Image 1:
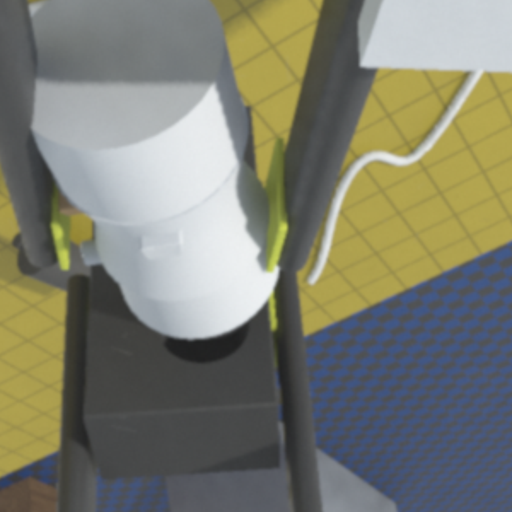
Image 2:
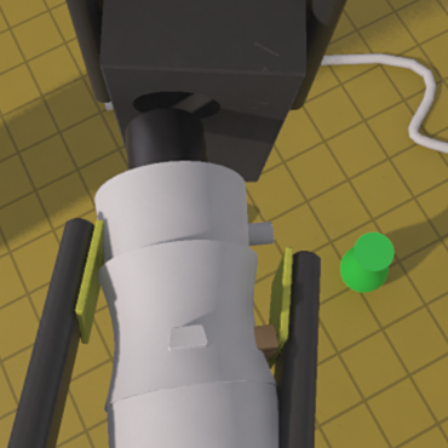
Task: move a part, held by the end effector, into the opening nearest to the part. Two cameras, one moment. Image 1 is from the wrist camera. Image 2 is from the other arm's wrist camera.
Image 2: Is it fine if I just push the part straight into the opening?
Not yet. Tilt the part's tail end 7° left and 13° farther from the camera, pivoting on its tip. Shift the part 2.1 mm right and 2.5 mm closer to the camera. Then guide it straight in.
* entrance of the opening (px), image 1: (203, 326)
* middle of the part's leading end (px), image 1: (214, 302)
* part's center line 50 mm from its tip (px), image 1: (142, 125)
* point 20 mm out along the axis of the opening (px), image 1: (194, 247)
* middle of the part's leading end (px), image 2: (164, 128)
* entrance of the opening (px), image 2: (176, 106)
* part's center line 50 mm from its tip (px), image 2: (193, 415)
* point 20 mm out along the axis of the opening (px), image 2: (172, 217)
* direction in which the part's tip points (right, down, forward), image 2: [-0.13, -0.90, 0.42]
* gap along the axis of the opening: 3.3 mm
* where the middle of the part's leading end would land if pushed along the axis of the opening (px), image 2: (165, 110)
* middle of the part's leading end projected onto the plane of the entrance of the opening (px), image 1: (215, 315)
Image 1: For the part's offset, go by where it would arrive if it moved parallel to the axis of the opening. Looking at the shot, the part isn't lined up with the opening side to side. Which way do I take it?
Left
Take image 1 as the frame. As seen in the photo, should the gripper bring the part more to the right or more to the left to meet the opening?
It should bring it more to the left.
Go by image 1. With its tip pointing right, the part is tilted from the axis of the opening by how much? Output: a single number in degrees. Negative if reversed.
+8
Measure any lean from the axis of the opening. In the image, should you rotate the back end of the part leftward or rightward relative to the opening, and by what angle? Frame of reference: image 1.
Rightward, 8°
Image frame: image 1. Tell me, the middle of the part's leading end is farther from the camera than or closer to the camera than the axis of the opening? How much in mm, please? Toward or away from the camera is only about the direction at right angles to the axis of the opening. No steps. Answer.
farther, 2.4 mm
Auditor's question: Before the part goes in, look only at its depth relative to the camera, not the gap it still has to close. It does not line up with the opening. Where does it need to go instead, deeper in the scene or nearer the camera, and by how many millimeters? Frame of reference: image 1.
Nearer the camera, 2.4 mm
